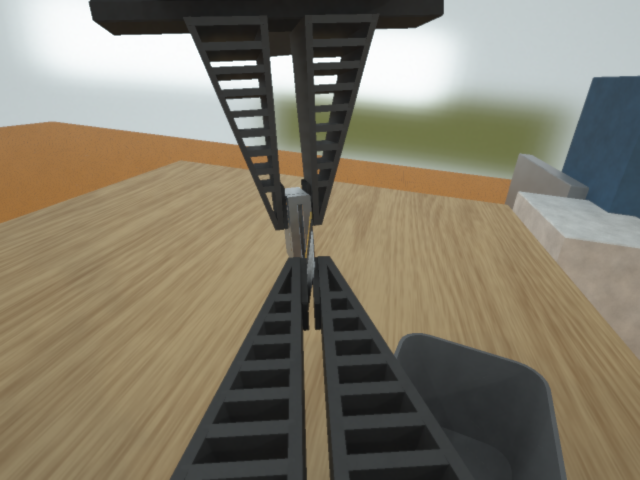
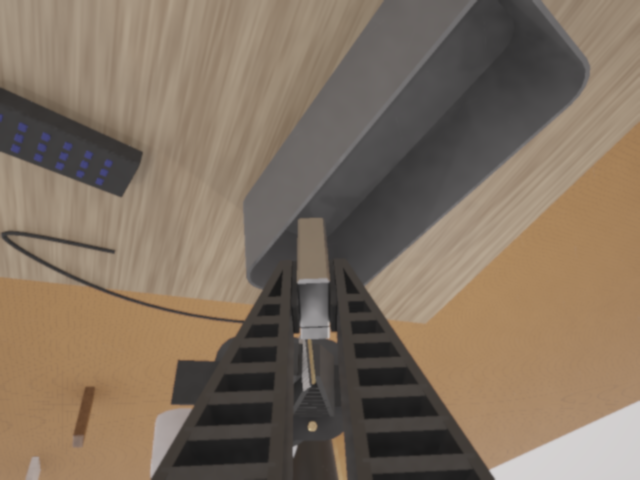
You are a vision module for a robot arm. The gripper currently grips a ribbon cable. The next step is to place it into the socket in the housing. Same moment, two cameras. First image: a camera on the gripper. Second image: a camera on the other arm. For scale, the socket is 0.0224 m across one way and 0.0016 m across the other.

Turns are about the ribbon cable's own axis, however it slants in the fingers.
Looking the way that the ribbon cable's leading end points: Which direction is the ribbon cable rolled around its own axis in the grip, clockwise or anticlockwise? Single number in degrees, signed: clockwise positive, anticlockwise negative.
7

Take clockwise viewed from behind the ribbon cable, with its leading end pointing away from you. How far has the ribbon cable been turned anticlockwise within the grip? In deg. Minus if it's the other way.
-7

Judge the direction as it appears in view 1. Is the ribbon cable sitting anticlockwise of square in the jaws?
No

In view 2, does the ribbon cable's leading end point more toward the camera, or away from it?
Toward

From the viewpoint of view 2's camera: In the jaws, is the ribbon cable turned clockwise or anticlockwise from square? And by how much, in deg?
7 degrees anticlockwise
